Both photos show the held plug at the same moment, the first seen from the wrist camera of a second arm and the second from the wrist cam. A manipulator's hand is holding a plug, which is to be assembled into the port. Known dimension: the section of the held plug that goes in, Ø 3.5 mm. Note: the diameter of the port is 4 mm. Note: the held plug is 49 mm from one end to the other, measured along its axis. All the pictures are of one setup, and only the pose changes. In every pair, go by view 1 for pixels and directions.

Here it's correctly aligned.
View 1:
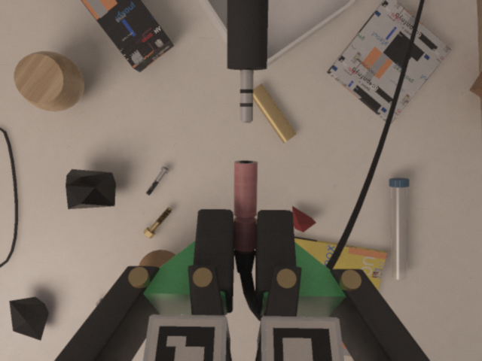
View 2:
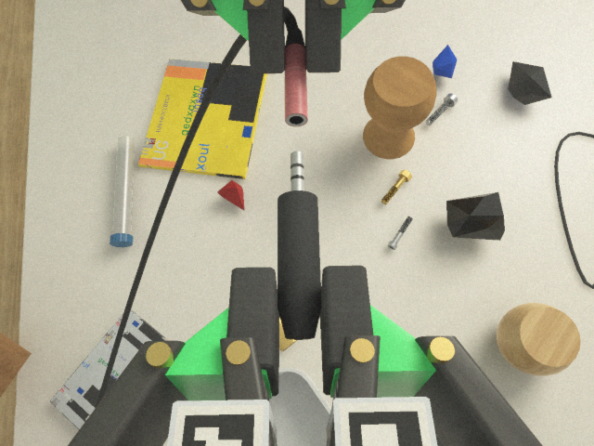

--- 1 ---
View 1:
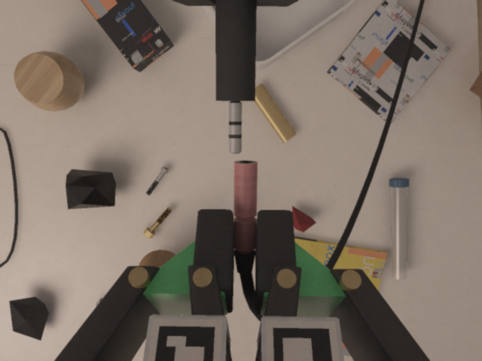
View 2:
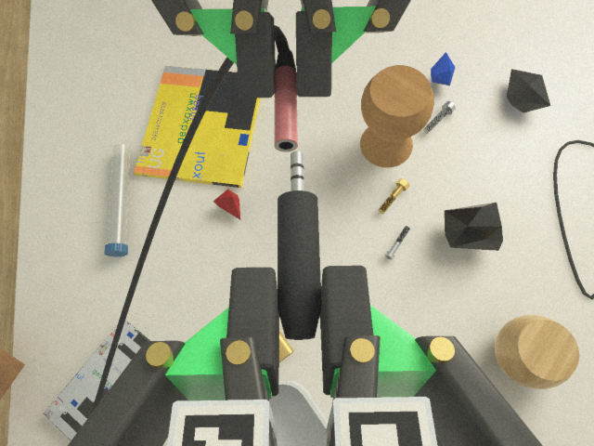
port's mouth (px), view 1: (245, 162)

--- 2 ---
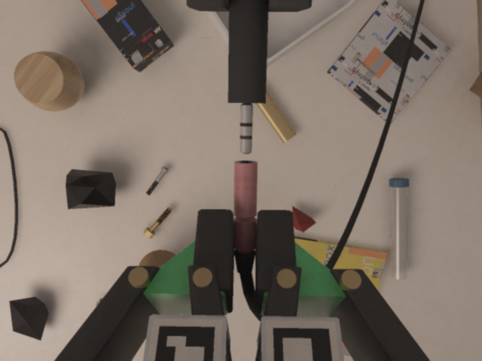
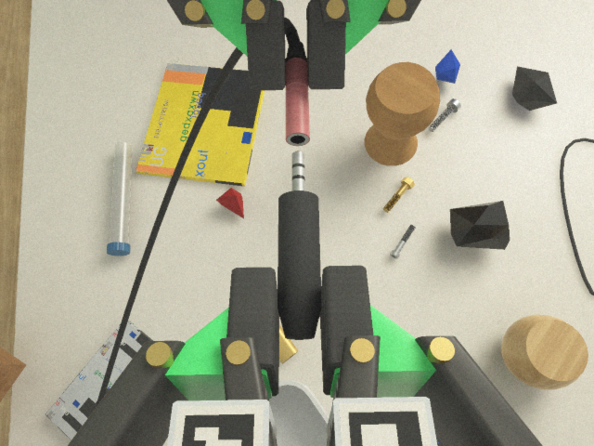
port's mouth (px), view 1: (245, 162)

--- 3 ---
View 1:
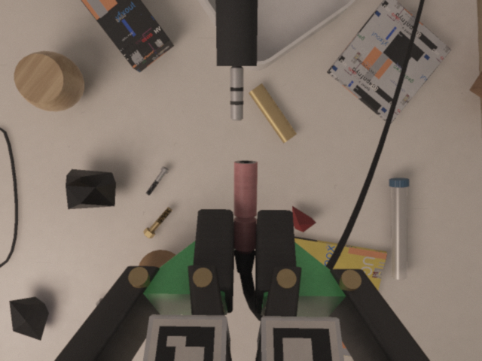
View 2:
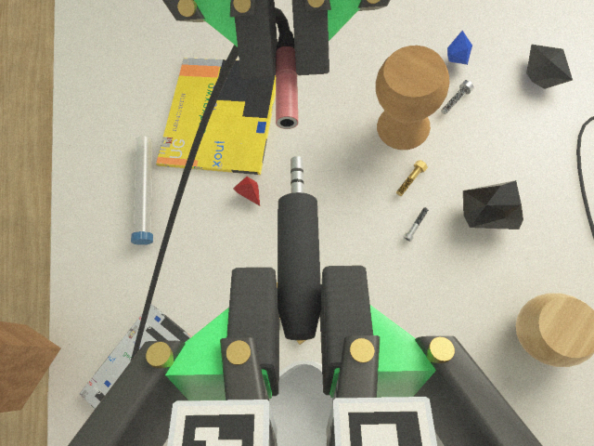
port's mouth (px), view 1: (245, 162)
